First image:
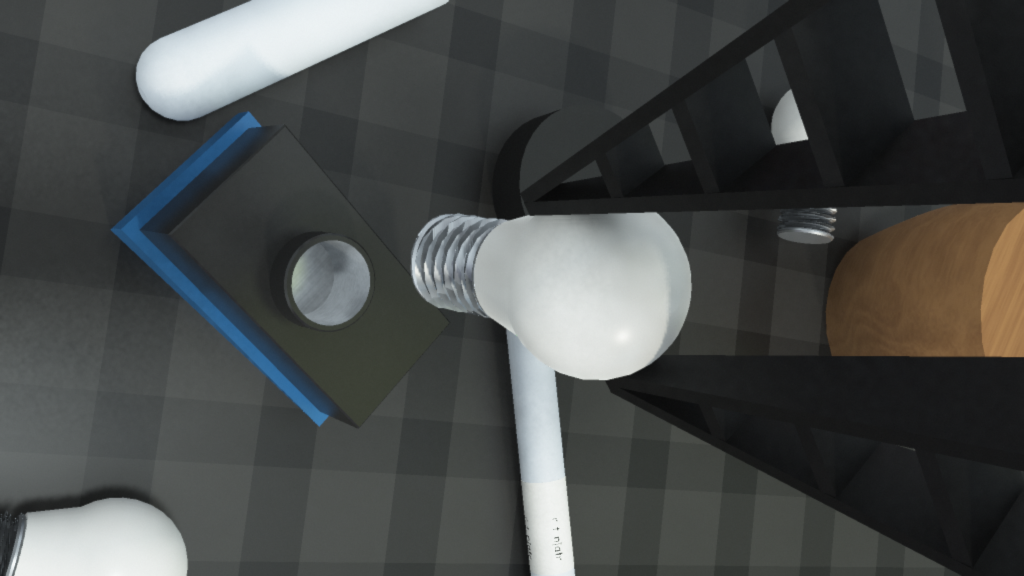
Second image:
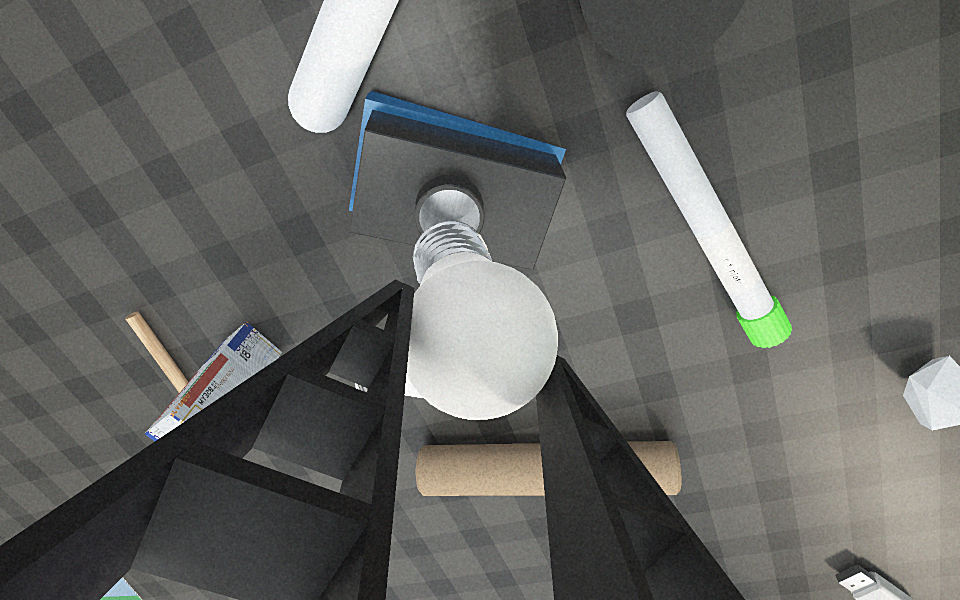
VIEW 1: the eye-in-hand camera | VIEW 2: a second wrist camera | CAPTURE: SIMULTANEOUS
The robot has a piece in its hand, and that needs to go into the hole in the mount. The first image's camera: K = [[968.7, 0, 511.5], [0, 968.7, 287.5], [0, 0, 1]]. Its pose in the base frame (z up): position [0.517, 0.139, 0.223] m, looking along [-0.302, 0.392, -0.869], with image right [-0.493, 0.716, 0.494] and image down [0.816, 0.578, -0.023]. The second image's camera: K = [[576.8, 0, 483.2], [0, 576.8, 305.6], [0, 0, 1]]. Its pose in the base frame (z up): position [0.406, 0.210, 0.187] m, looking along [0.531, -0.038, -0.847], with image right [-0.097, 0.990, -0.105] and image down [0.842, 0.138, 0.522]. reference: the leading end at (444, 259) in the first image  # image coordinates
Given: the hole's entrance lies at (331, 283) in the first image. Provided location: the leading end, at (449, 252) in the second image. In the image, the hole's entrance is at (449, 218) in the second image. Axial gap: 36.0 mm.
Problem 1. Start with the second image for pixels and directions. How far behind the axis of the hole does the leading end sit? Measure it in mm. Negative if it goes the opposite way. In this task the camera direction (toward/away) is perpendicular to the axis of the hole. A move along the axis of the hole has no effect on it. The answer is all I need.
-8.3
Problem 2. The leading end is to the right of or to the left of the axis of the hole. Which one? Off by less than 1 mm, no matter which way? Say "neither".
neither
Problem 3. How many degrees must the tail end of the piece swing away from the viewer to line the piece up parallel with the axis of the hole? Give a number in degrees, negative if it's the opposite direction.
2
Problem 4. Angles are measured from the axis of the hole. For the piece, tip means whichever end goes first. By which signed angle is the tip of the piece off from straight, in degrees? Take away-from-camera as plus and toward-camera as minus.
+2°
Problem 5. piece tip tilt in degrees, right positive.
-9
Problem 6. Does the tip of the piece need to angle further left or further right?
Further right
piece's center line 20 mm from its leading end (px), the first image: (525, 273)
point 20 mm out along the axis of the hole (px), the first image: (378, 292)
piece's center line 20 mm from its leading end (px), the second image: (464, 296)
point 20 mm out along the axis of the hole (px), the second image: (449, 251)
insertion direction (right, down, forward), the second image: [-0.05, -0.56, 0.83]
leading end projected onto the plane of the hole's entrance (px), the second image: (448, 191)
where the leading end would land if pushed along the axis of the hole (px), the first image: (351, 248)
